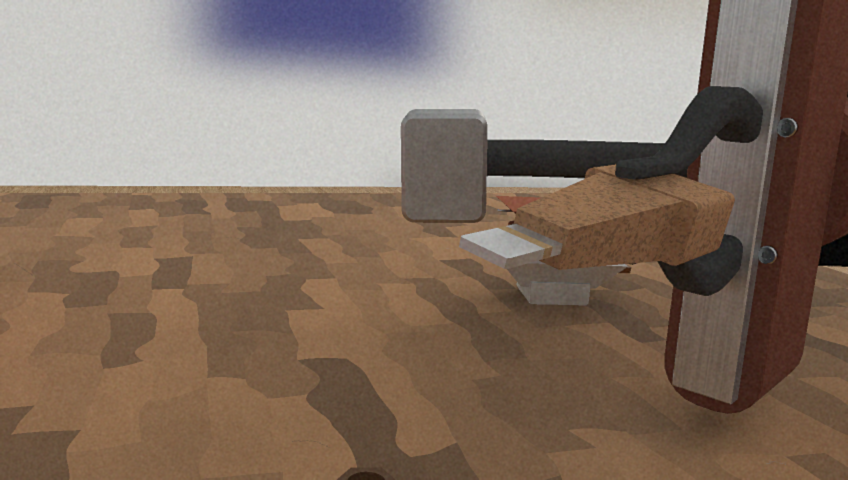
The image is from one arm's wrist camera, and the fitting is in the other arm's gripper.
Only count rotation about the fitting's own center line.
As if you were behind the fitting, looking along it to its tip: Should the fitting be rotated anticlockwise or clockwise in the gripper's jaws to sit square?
Clockwise
